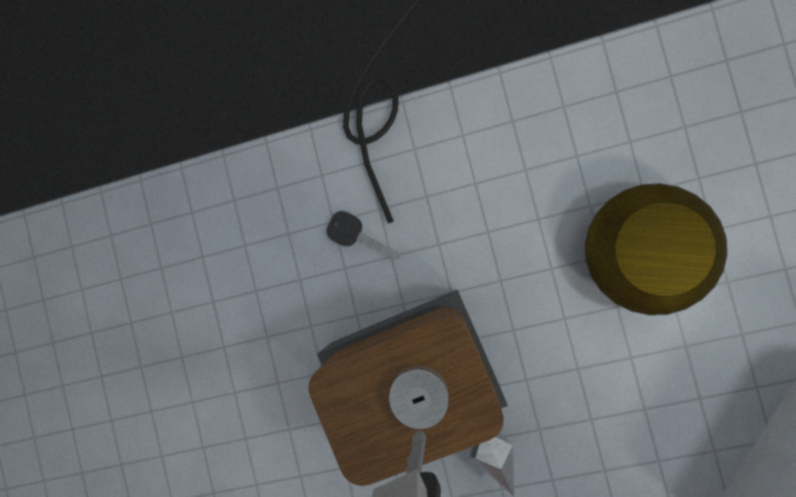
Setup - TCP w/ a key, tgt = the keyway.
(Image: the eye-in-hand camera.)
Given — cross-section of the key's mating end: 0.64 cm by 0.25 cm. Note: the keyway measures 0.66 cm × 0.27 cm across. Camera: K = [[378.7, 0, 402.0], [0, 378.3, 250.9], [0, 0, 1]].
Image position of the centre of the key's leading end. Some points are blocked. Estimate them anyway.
[419, 433]

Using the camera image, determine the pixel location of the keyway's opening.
[418, 399]

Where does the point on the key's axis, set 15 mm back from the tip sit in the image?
[415, 452]

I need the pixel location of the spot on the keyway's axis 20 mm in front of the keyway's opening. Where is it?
[415, 416]

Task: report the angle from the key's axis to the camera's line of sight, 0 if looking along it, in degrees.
28

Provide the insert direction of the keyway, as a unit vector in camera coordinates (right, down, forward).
[0.11, 0.00, 0.99]

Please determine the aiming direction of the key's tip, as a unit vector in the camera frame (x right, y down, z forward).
[0.14, -0.04, 0.99]

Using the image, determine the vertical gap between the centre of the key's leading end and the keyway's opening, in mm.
19

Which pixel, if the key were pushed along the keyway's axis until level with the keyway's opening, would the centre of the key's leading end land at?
[421, 416]

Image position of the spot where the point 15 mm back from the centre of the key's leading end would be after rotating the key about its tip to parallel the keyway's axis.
[416, 451]

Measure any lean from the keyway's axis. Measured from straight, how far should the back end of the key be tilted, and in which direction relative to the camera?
3°, toward the camera

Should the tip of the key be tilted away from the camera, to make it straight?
Yes

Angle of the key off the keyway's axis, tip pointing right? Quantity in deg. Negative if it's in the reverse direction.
1

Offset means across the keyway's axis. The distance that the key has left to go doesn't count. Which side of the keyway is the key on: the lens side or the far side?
the far side

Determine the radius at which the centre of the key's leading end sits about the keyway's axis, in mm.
9
